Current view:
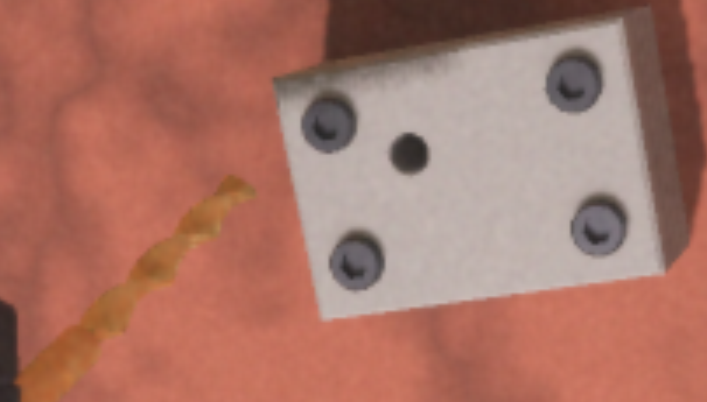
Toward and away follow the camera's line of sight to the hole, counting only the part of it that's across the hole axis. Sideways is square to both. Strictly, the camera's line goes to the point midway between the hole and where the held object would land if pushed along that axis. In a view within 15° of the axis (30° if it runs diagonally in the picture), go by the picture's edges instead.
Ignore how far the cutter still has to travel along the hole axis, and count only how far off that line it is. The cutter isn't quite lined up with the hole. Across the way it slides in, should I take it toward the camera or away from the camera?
toward

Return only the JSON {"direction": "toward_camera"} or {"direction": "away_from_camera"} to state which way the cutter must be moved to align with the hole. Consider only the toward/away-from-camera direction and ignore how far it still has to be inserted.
{"direction": "toward_camera"}

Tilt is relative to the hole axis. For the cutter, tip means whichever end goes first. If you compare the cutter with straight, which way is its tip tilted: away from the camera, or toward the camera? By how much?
Toward the camera, 10.6 degrees

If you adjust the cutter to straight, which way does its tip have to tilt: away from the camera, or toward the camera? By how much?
Away from the camera, 10.6 degrees

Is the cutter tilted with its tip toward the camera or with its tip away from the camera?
It's tilted 10.6° with its tip toward the camera.

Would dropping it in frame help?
Yes

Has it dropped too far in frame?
No

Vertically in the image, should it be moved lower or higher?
Lower

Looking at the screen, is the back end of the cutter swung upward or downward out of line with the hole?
downward

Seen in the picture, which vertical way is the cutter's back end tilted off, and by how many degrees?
Down, 11.7°
